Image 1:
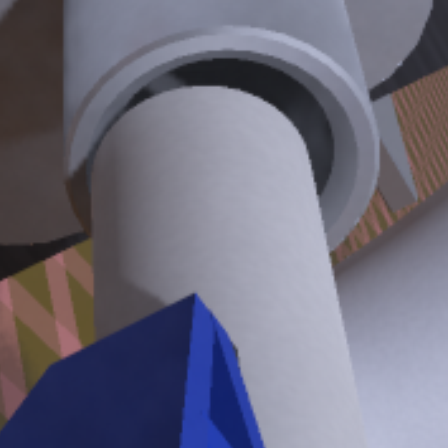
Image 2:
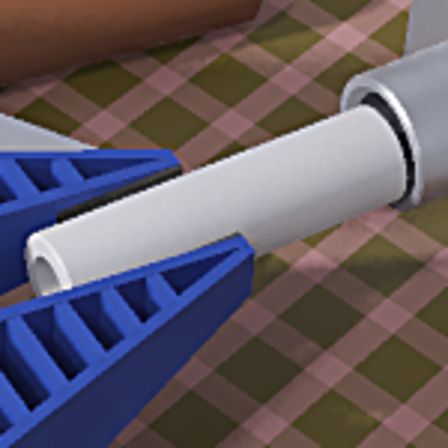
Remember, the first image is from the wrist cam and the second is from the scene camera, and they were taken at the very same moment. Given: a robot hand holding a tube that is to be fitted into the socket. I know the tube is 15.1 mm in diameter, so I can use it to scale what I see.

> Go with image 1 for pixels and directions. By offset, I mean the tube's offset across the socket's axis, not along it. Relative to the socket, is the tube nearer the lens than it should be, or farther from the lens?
Farther
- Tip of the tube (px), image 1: (200, 180)
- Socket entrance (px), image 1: (222, 168)
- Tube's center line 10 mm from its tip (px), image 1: (210, 266)
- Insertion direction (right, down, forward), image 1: [0.00, -0.52, 0.86]
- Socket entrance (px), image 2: (379, 144)
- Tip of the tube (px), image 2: (378, 153)
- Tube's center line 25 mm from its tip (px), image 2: (236, 210)
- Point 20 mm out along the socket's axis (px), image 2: (266, 189)
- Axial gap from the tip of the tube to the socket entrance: 0.000 m
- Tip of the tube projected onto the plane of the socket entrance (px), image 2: (378, 153)
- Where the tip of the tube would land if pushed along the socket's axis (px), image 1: (200, 179)

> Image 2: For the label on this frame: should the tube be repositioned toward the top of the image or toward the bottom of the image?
Top

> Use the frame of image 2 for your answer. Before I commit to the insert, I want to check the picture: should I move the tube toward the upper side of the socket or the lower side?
Move it toward the upper side in the picture.
